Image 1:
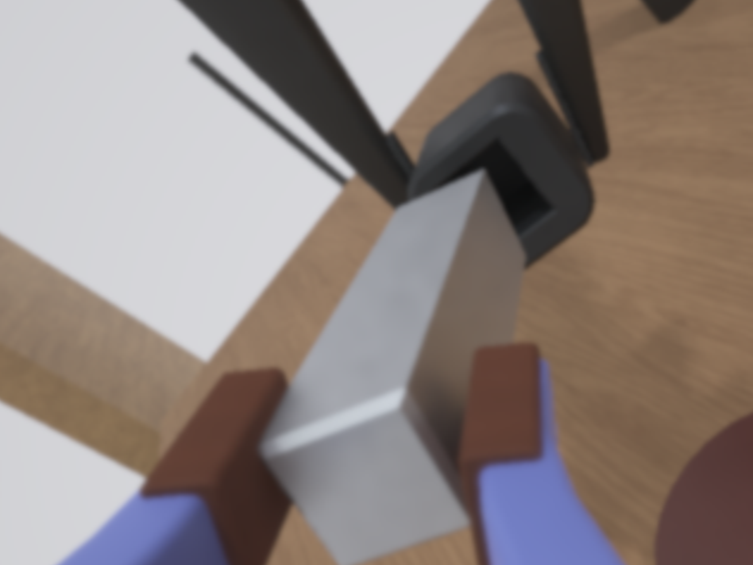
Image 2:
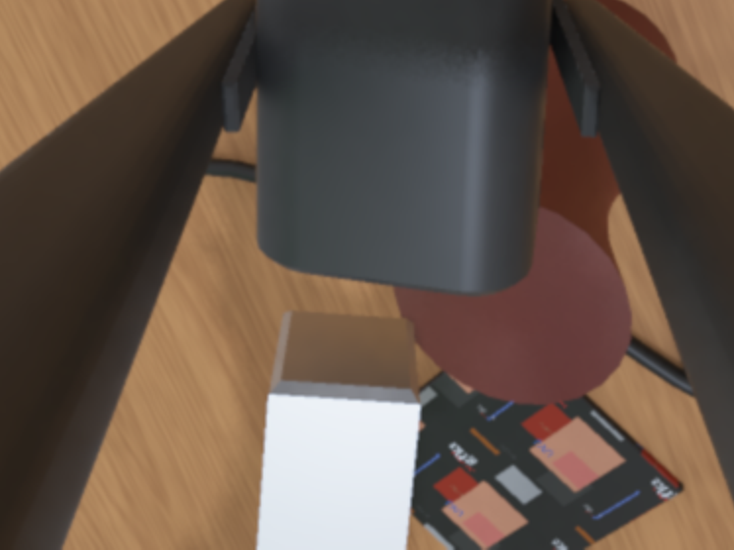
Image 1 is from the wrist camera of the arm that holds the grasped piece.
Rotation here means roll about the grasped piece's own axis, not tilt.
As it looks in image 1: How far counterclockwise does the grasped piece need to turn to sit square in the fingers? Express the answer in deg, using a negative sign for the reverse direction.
-18
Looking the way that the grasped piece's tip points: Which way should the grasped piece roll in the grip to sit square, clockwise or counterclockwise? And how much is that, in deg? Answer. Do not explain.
18° clockwise
